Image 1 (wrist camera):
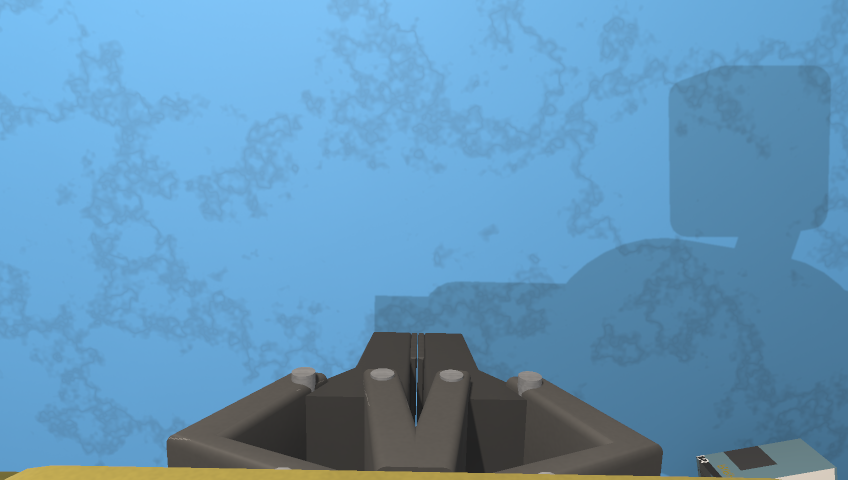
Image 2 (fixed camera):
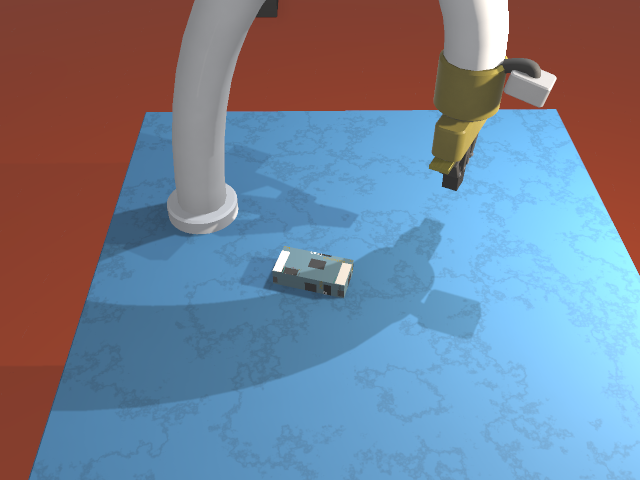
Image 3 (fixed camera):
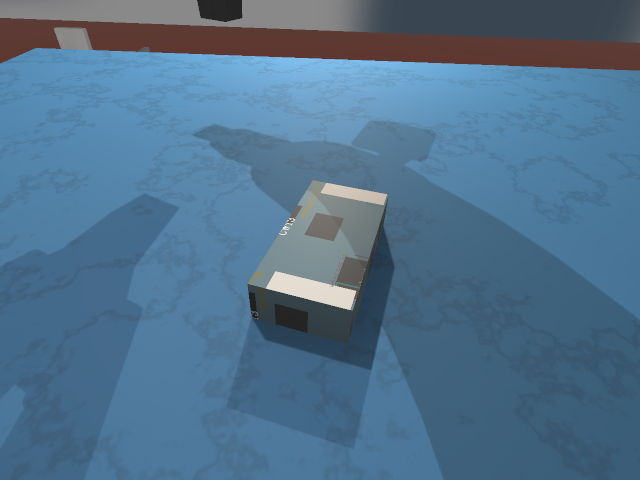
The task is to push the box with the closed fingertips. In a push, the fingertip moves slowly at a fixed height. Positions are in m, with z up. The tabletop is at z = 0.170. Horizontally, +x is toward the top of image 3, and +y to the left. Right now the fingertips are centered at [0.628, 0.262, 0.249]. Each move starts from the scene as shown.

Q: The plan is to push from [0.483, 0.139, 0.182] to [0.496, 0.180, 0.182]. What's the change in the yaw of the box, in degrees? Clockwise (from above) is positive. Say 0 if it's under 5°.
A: -35

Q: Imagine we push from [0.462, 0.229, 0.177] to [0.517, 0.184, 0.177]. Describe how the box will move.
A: It slides, and turns clockwise by about 15° (seen from above).
